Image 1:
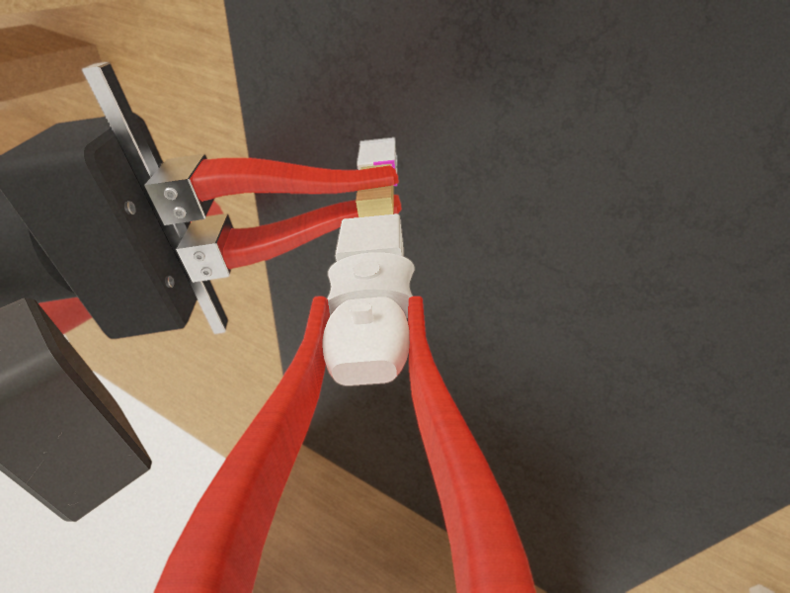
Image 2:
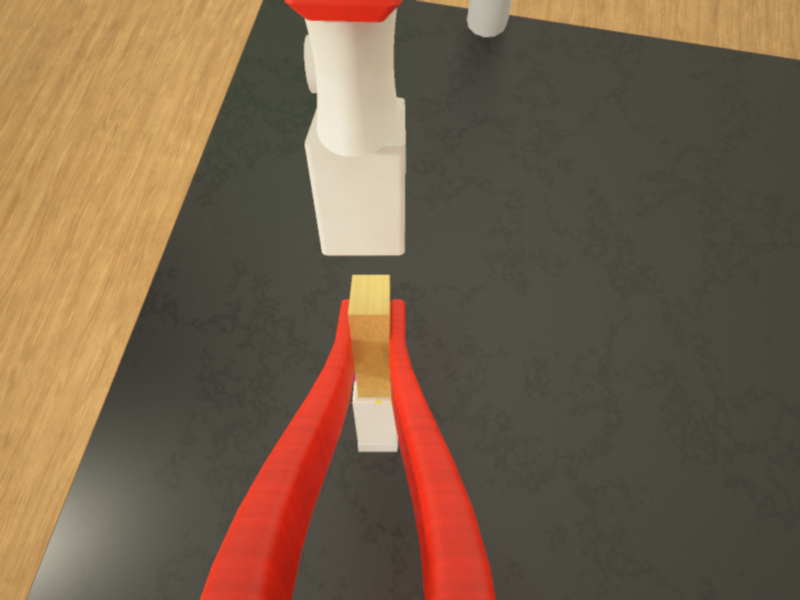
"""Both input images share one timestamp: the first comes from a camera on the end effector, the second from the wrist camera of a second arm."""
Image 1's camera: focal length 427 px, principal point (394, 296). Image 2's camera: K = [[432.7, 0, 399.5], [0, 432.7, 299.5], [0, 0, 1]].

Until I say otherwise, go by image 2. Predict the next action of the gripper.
It's lined up and straight, so slide it straight on.

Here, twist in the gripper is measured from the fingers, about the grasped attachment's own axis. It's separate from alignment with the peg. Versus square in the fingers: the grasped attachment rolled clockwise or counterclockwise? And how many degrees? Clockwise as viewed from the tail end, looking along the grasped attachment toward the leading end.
counterclockwise, 5.8°
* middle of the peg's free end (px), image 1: (375, 210)
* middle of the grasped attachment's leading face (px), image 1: (373, 236)
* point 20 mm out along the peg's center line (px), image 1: (373, 235)
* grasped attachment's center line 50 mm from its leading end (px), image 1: (367, 328)
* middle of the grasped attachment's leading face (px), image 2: (366, 225)
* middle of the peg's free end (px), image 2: (369, 293)
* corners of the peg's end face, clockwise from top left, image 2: (352, 274), (389, 274), (388, 314), (348, 314)
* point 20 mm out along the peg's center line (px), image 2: (365, 226)
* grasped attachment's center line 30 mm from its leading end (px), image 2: (356, 75)
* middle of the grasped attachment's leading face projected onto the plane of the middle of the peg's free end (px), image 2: (370, 293)
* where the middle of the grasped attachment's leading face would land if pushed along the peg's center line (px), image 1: (375, 210)

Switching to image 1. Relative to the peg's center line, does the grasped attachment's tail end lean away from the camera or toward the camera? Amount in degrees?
0.0°
